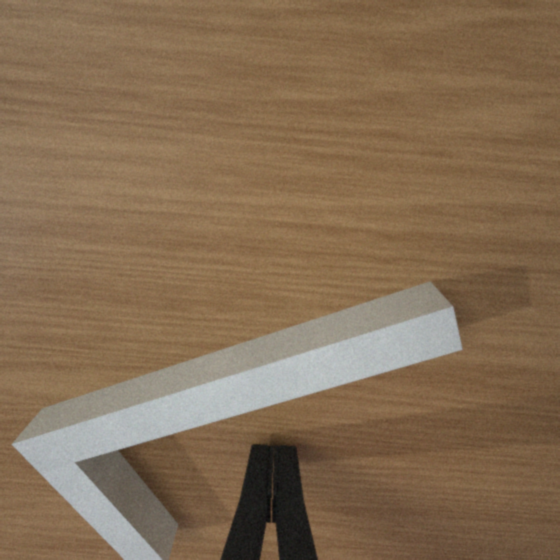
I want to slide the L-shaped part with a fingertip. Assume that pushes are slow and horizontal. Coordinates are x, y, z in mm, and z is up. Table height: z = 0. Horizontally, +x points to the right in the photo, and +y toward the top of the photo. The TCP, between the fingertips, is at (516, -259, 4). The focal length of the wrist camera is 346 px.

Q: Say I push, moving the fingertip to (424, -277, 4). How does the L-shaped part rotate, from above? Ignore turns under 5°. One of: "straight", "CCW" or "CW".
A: CW
